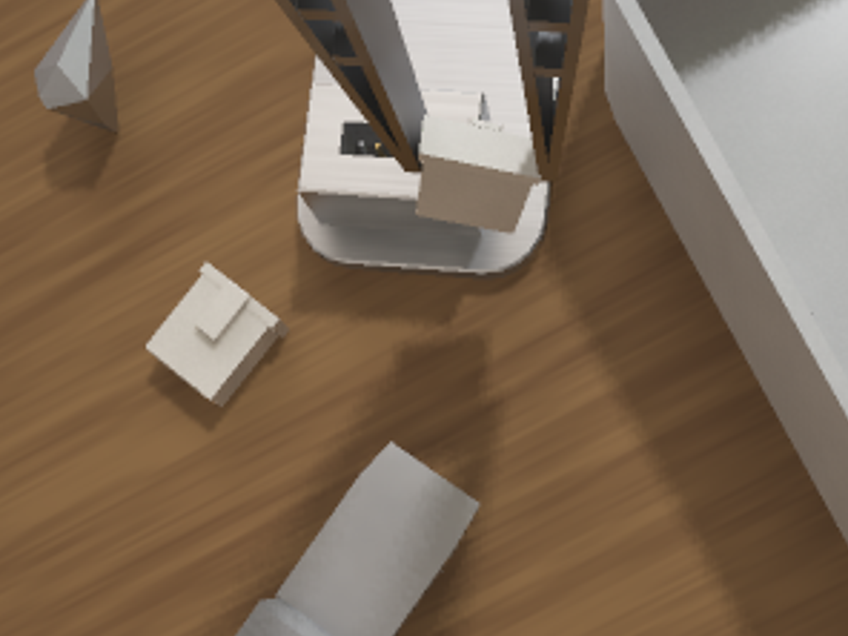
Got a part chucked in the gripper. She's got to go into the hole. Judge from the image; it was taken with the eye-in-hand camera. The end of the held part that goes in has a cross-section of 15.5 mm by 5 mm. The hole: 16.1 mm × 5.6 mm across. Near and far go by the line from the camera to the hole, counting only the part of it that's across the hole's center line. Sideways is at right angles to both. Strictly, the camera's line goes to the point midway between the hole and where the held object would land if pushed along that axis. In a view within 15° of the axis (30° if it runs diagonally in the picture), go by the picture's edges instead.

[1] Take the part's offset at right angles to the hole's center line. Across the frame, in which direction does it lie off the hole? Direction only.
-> right
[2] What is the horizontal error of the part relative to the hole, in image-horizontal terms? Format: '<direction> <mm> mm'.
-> right 7.3 mm
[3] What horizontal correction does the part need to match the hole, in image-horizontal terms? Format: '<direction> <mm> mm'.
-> left 7.3 mm
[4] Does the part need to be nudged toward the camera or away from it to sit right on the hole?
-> Away from it
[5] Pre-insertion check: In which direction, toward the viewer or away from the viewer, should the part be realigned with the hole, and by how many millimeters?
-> Away from the viewer, 16.9 mm
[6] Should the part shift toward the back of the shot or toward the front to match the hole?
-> Toward the back
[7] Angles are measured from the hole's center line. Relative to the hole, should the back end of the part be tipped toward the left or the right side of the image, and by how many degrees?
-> Toward the left side, 15 degrees
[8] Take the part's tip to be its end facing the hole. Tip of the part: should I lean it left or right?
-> Right.
